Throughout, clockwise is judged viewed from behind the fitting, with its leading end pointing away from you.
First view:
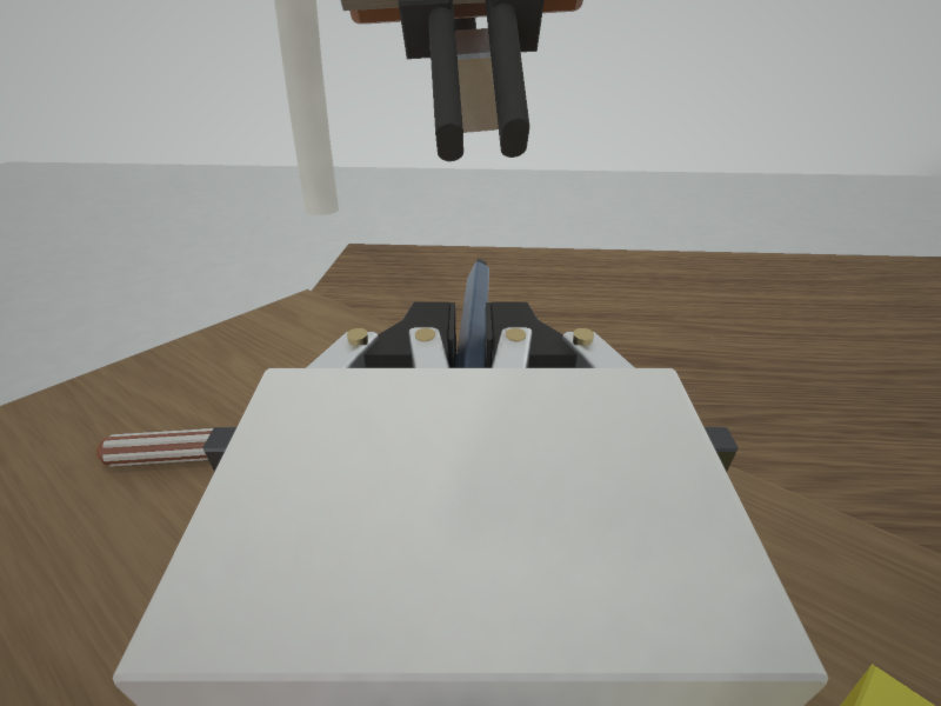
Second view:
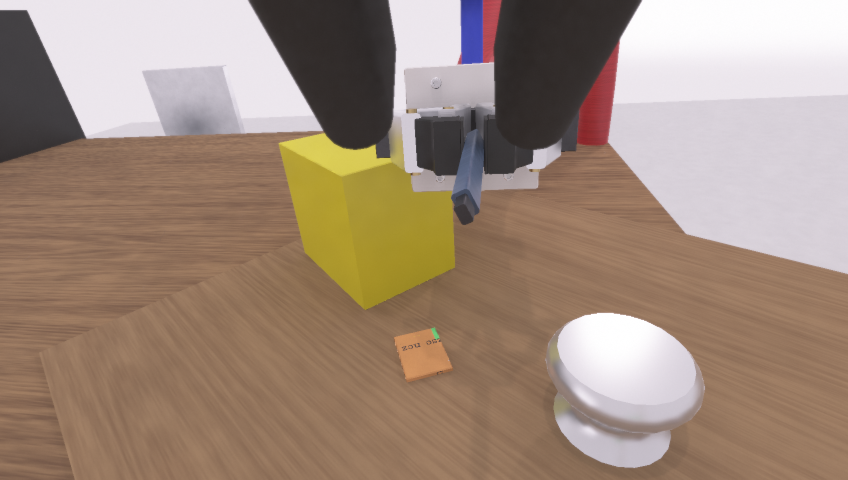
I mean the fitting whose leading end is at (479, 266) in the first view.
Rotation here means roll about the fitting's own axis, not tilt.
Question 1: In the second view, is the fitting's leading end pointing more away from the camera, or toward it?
toward
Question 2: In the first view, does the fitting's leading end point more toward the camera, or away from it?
away
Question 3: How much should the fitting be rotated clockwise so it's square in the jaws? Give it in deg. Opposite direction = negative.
-26
